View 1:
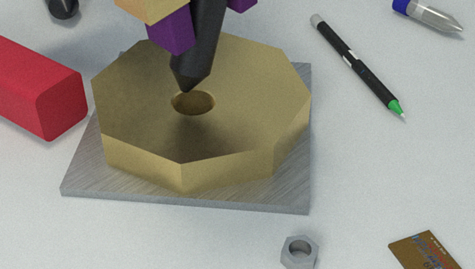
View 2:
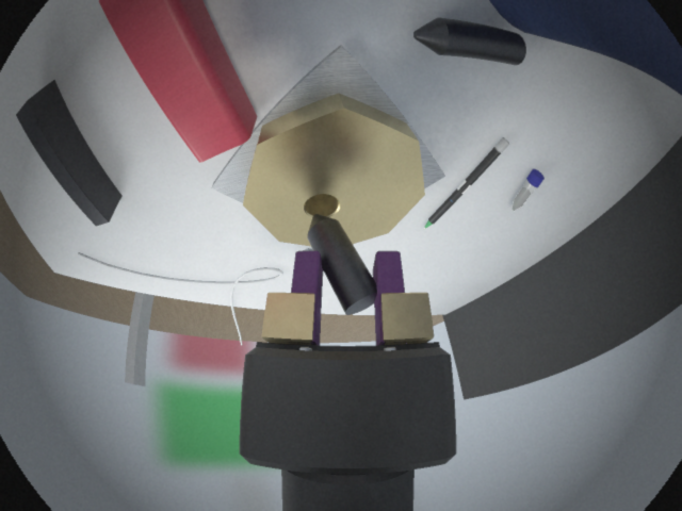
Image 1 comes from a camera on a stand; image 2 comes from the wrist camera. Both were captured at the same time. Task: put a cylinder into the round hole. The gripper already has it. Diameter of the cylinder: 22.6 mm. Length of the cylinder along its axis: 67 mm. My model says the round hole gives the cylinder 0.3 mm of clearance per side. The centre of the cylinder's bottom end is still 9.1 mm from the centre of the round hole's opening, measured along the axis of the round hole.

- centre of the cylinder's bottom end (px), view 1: (184, 90)
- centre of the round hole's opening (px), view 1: (193, 101)
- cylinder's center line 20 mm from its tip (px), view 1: (192, 57)
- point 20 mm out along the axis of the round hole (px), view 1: (191, 71)
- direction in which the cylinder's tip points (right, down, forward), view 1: [-0.24, 0.85, 0.47]
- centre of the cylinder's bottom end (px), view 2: (315, 216)
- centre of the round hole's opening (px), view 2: (321, 206)
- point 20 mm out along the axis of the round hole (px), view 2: (324, 229)
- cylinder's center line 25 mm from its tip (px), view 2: (331, 245)
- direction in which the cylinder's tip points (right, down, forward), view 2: [-0.45, -0.77, 0.46]
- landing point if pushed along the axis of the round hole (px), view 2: (315, 206)
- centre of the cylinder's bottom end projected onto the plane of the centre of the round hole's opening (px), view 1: (185, 103)
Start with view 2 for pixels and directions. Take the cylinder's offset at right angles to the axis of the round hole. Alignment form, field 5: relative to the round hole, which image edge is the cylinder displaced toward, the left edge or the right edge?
Left edge
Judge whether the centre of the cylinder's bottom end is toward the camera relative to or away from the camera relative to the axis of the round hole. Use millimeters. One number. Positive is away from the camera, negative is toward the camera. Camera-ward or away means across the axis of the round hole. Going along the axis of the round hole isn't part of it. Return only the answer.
-1.1
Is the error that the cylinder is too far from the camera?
No
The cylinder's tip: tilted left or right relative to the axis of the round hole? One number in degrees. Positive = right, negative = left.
-18.1
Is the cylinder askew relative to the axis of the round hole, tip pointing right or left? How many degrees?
18.1° left
